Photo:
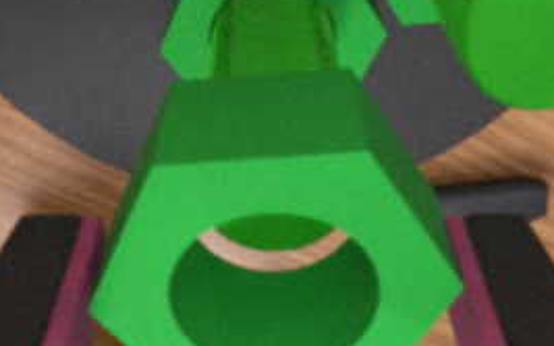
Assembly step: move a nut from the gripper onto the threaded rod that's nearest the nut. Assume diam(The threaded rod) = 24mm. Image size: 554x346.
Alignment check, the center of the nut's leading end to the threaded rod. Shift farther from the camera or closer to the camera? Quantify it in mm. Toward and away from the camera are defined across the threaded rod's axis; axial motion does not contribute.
0.2 mm closer
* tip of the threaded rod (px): (275, 190)
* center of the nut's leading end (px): (273, 201)
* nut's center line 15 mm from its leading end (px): (274, 270)
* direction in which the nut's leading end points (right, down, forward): [-0.01, -0.61, 0.79]
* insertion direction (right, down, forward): [-0.01, -0.61, 0.79]
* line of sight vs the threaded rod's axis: 34 deg
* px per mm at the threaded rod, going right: 7.1
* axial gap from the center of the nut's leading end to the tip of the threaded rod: 2.3 mm
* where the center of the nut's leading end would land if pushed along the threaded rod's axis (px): (273, 192)
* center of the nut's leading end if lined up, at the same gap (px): (275, 199)
